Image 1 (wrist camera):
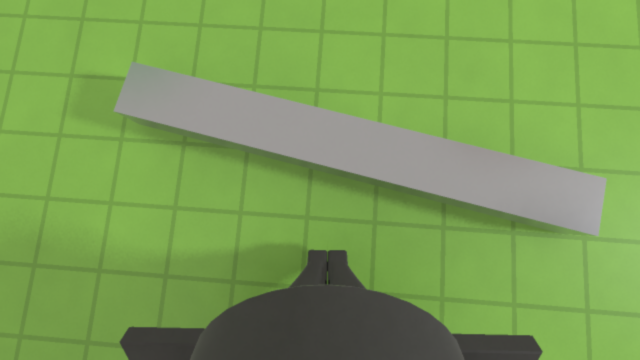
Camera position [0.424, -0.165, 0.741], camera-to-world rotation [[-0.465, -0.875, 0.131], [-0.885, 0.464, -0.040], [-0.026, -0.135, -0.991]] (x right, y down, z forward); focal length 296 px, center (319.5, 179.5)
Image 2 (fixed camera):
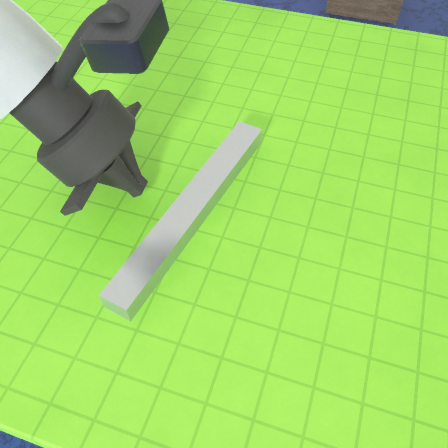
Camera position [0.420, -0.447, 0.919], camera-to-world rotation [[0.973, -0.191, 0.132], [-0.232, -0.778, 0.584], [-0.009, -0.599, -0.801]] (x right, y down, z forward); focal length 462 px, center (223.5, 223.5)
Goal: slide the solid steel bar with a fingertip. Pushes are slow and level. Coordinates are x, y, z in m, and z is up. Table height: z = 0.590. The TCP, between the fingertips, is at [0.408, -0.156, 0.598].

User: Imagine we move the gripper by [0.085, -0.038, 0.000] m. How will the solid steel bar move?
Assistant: It slides, and turns clockwise by about 20° (seen from above).

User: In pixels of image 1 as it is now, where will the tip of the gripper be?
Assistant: [315, 73]

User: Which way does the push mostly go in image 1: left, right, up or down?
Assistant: up

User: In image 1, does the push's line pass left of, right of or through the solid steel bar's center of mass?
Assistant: Left of it
